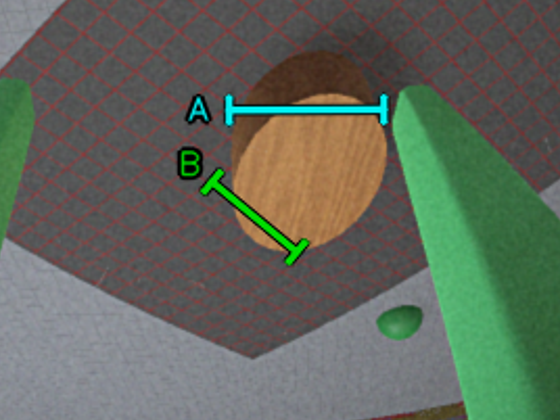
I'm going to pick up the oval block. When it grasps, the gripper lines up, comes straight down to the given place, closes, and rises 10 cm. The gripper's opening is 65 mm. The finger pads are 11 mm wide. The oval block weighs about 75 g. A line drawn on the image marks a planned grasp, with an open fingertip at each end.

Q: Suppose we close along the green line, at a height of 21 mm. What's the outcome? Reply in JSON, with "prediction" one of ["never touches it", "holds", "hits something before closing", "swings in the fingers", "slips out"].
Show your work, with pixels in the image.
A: Open fingertips: (212, 181) and (296, 252)
Way in: clear.
The fingers overlap it by 7 mm from their tips.
They meet a corner or a slope.
That's too steep for friction to hold.
Answer: {"prediction": "slips out"}
